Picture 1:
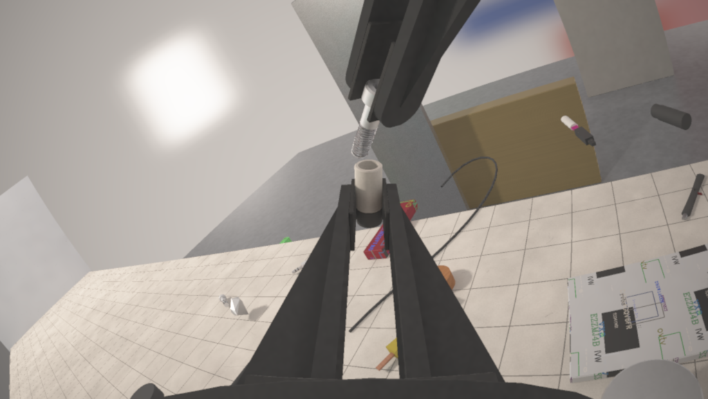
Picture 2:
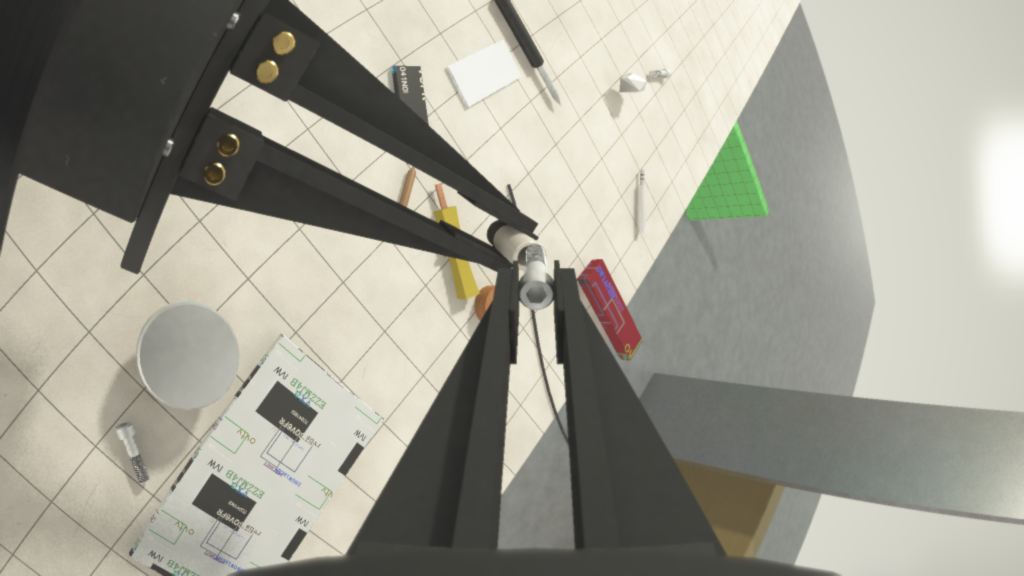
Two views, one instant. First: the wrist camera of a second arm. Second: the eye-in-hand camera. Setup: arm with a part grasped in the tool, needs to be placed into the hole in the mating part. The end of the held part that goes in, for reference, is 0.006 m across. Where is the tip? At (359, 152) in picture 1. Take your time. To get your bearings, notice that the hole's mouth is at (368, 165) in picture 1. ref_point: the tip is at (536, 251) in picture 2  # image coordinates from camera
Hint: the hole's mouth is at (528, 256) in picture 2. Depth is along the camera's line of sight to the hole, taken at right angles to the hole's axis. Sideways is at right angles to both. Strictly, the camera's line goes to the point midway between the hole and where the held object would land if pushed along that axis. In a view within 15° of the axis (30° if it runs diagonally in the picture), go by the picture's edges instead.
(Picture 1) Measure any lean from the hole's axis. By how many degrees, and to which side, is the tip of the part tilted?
15° to the left

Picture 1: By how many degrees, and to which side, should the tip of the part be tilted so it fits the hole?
15° to the right

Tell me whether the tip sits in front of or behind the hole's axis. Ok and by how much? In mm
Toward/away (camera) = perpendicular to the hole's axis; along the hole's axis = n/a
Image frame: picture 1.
in front, 2.2 mm

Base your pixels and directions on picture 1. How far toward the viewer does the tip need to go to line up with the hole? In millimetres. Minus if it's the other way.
-2.2

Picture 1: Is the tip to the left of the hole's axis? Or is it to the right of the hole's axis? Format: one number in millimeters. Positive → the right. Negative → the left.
-3.0

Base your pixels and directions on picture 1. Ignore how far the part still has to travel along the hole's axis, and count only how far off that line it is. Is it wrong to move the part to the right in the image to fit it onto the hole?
No

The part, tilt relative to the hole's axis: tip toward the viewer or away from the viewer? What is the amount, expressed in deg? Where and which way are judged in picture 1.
away, 20°

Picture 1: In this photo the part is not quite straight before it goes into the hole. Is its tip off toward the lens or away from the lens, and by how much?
Away from the lens, 20°
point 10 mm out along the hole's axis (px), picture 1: (367, 138)
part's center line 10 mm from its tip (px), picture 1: (366, 131)
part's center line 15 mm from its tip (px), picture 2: (536, 273)
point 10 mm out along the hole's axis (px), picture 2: (542, 268)
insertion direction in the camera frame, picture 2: [-0.39, -0.39, 0.84]
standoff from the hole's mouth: 5.9 mm
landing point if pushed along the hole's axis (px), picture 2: (528, 245)
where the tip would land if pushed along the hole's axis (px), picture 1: (359, 168)
